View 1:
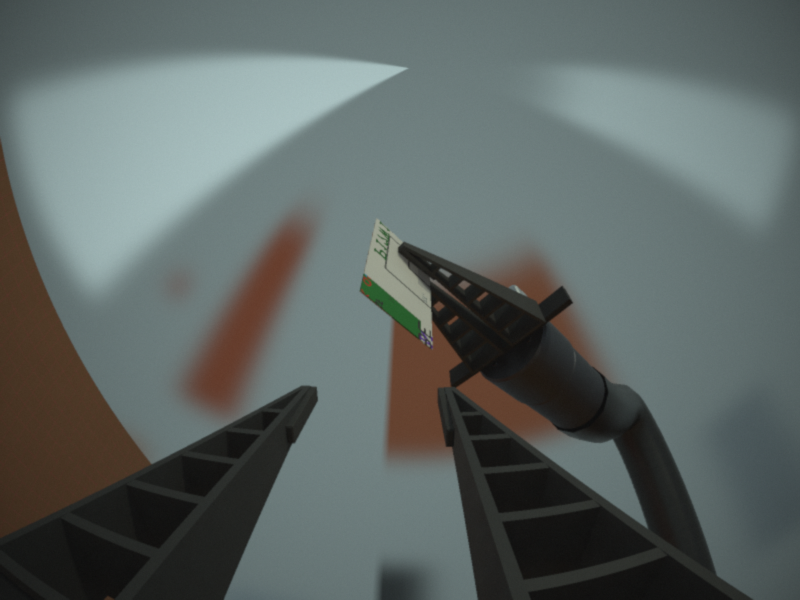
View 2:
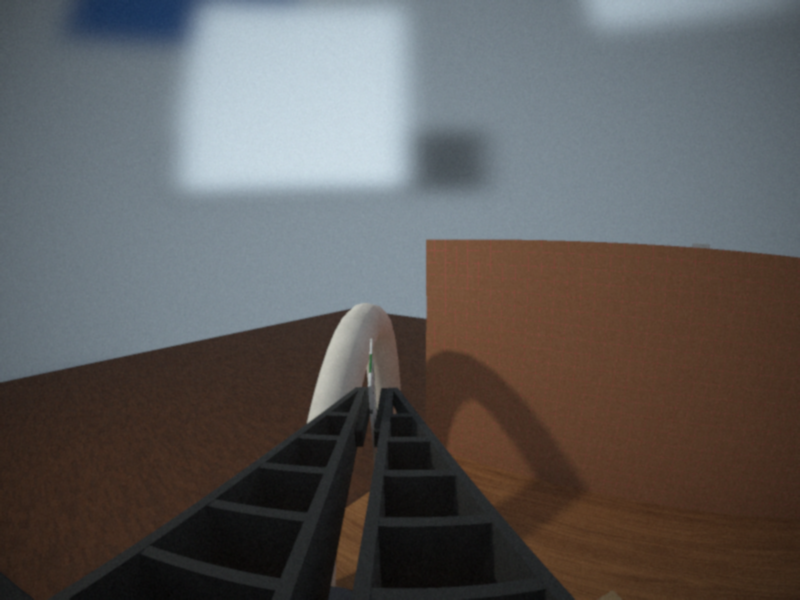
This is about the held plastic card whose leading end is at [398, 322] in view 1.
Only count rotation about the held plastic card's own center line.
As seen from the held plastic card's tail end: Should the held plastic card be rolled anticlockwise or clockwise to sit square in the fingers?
clockwise
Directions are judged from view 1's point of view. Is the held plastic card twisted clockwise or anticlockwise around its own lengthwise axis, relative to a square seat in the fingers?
clockwise
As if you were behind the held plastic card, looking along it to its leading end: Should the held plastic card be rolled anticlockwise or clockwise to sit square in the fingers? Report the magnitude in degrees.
clockwise, 5°
